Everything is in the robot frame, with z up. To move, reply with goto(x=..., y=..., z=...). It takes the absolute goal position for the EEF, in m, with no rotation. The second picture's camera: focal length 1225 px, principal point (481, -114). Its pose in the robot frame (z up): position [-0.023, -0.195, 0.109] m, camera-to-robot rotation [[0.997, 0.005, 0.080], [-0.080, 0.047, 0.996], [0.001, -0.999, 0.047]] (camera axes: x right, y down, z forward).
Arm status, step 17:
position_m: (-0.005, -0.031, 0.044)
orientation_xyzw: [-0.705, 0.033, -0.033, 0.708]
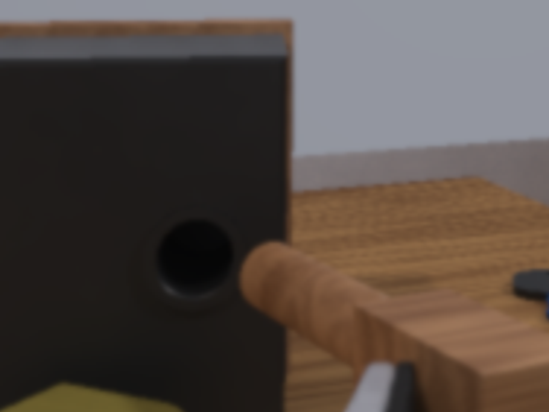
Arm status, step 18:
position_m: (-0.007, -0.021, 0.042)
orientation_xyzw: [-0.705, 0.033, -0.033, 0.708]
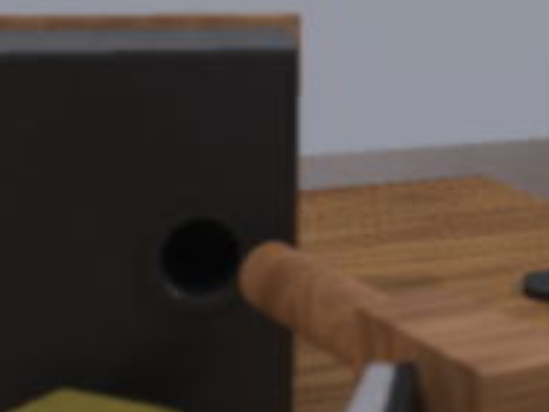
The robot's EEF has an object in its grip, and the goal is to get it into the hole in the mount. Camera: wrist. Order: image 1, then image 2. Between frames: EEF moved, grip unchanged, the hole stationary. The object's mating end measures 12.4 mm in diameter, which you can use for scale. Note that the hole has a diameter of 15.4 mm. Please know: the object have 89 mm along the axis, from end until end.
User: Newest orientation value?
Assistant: [-0.705, 0.033, -0.033, 0.708]

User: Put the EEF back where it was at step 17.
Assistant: goto(x=-0.005, y=-0.031, z=0.044)

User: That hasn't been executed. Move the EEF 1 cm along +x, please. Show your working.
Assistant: Now at (-0.007, -0.021, 0.042)
Move by (0.010, 0.000, 0.000)
x: -0.007 + 0.010 = 0.003
y: -0.021 + 0.000 = -0.021
z: 0.042 + 0.000 = 0.042
So: goto(x=0.003, y=-0.021, z=0.042)
